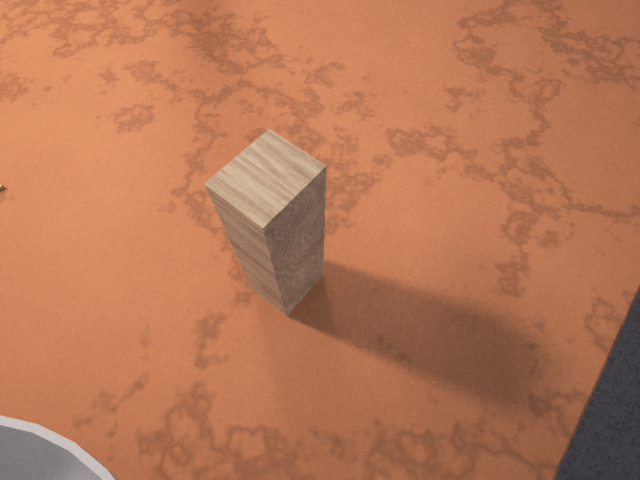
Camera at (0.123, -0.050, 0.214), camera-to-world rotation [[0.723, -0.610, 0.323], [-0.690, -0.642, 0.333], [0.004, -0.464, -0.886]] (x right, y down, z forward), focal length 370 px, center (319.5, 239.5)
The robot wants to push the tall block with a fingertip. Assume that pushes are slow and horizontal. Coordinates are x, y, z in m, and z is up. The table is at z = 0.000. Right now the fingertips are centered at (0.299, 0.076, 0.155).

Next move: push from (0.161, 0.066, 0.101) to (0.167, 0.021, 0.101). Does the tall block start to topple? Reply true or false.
true
